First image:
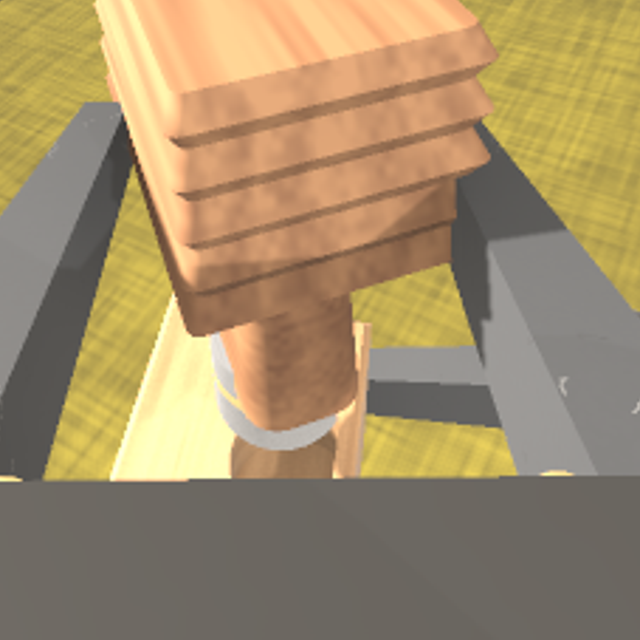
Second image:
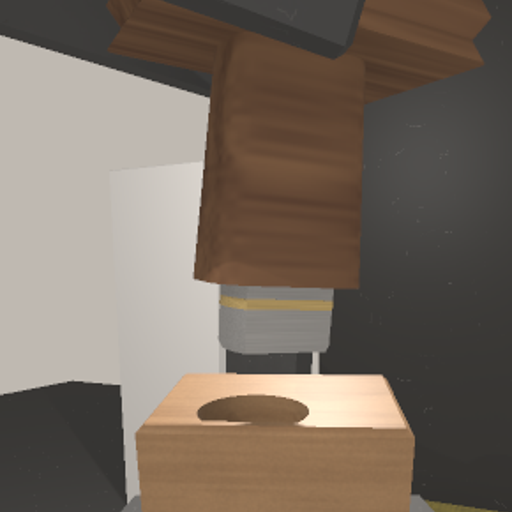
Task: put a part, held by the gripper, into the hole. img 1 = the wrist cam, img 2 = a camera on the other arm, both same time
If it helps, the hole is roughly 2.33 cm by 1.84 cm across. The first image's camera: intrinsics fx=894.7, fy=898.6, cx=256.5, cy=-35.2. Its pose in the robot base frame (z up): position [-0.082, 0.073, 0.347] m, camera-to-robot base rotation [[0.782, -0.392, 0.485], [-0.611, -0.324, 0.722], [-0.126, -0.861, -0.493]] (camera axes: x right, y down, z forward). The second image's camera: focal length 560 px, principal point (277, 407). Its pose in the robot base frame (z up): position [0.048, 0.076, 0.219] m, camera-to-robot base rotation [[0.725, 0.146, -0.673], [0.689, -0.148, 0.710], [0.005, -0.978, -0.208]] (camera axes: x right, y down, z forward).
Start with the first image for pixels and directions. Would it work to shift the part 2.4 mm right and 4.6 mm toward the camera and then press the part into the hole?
Not yet. Tilt the part's back end 4.0 degrees toward the camera, pivoting on its tip. Roll it 30.0 degrees clockwise, as seen from its back end. Then make that move, and guide it straight in.
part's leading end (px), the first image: (281, 392)
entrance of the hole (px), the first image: (295, 460)
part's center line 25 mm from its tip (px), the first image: (275, 286)
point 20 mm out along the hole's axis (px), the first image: (295, 391)
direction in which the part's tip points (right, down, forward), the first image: [0.05, 0.89, 0.46]
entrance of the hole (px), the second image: (253, 410)
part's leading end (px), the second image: (273, 347)
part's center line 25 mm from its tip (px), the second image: (281, 219)
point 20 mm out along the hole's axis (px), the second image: (251, 314)
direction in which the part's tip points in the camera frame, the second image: [-0.06, 0.96, 0.27]
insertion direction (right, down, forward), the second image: [0.00, 0.95, 0.31]
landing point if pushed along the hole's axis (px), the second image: (273, 406)
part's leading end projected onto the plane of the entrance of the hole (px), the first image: (281, 435)
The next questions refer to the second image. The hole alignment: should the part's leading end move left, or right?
left
